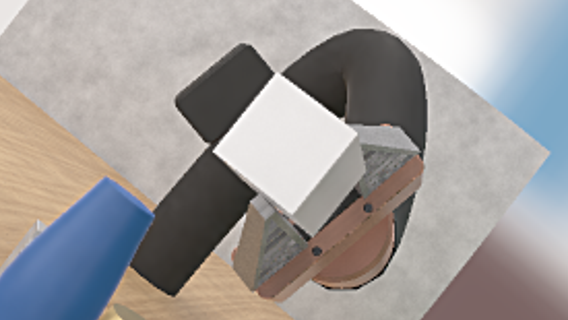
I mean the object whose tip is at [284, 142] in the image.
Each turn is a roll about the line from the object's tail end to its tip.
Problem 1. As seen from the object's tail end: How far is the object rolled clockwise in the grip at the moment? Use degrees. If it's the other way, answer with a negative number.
11

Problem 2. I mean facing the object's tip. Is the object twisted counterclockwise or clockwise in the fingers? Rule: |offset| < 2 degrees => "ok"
Counterclockwise

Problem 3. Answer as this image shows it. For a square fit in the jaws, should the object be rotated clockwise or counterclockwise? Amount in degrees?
11 degrees clockwise
